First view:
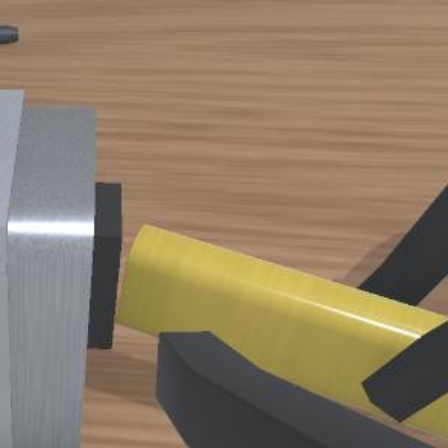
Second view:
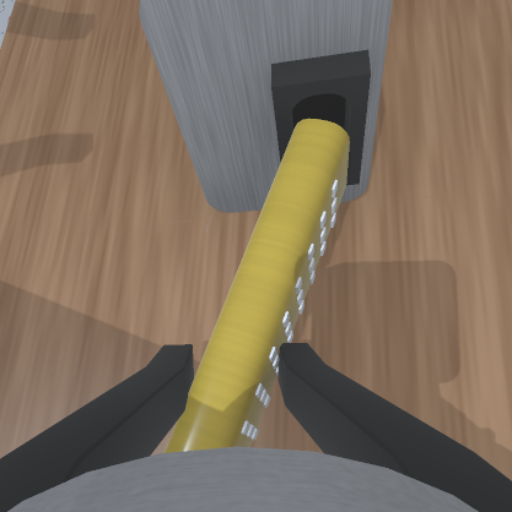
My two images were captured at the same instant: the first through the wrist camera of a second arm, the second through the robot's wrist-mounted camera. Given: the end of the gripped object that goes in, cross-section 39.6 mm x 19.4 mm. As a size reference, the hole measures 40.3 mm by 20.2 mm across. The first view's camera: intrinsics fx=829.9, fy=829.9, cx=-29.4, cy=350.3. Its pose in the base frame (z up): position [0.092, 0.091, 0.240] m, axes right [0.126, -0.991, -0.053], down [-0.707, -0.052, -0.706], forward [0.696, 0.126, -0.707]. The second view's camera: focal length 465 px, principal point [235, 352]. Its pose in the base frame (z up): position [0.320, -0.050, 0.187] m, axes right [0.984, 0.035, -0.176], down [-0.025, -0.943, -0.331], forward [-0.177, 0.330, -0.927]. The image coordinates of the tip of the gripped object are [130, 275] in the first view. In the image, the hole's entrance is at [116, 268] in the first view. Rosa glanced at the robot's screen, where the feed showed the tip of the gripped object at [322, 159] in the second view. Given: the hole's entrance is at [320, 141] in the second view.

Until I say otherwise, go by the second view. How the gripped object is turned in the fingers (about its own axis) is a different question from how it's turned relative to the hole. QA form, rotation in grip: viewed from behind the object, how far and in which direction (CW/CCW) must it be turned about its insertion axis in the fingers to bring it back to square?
11° CW
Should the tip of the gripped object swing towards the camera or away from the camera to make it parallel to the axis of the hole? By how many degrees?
4° away
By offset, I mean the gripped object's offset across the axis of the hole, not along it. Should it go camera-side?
Yes.
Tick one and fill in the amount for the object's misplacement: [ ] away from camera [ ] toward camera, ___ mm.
Away from camera, 3.2 mm
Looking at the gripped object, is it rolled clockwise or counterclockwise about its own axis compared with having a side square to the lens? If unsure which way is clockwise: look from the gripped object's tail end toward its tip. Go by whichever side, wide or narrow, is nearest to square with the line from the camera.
Counterclockwise
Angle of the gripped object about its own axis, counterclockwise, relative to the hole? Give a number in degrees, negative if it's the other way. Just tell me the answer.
-1
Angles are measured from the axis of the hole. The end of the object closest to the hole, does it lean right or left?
It leans right.
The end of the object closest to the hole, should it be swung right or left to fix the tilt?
It should be swung left.
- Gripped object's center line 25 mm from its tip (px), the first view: [198, 297]
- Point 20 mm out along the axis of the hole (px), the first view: [174, 270]
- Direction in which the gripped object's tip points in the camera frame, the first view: [-0.89, -0.34, 0.30]
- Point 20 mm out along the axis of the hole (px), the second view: [322, 187]
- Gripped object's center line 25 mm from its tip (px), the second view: [299, 218]
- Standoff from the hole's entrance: 5.1 mm
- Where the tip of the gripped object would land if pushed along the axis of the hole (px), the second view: [321, 148]
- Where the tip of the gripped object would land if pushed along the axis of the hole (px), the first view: [115, 274]
